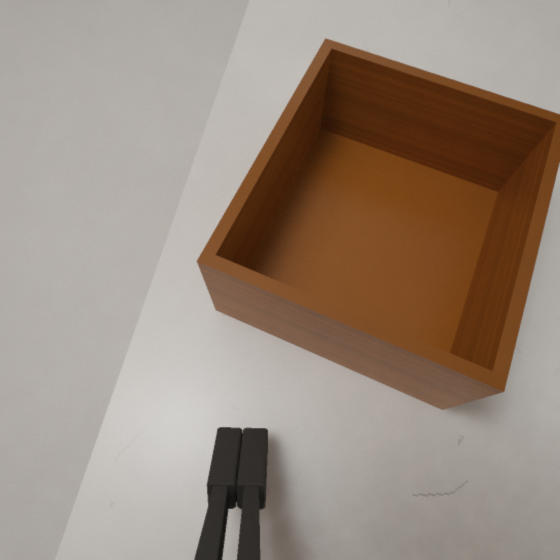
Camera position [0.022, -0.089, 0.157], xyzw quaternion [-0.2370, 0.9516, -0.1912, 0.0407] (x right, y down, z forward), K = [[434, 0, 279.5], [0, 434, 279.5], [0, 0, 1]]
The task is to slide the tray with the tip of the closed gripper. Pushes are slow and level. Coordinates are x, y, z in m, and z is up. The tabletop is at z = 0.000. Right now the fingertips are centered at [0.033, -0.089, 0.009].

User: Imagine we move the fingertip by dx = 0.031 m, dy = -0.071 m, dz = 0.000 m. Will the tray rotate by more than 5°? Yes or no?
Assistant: Yes

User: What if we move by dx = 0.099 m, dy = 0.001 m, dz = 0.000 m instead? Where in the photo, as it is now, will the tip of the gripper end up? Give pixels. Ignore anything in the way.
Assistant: [0, 303]

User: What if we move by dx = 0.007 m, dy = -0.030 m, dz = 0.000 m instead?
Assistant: [267, 345]

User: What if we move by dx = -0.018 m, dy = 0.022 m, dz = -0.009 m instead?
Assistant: [260, 535]
